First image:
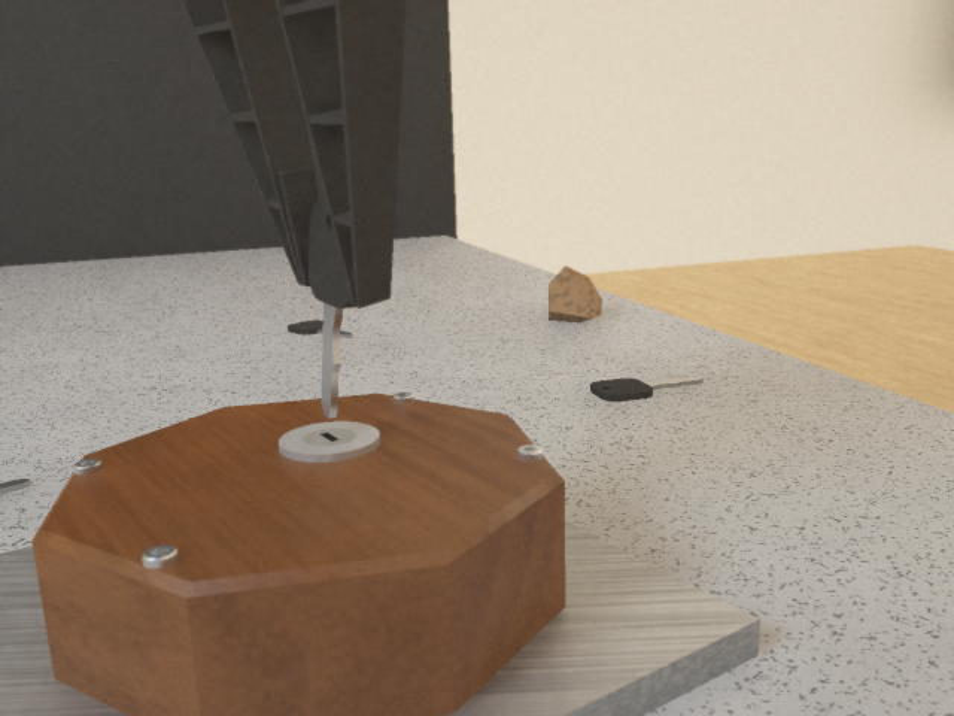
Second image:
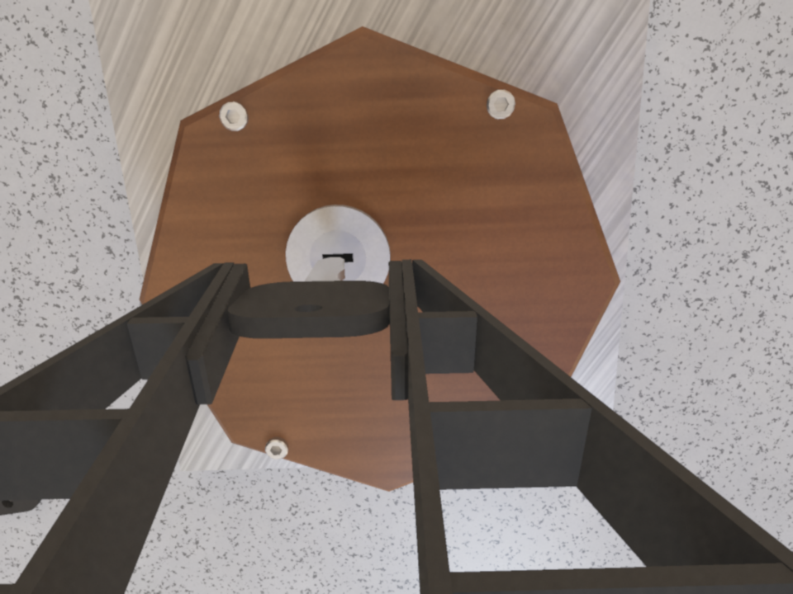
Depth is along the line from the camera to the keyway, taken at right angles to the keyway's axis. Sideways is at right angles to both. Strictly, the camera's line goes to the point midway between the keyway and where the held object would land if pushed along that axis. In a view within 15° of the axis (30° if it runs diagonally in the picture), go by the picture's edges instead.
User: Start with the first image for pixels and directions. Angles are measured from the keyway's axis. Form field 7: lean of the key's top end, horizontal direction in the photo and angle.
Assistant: Right, 6°
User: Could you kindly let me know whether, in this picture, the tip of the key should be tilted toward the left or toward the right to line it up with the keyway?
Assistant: The tip should be tilted toward the right.
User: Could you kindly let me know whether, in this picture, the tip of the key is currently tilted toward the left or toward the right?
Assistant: The tip is tilted toward the left.
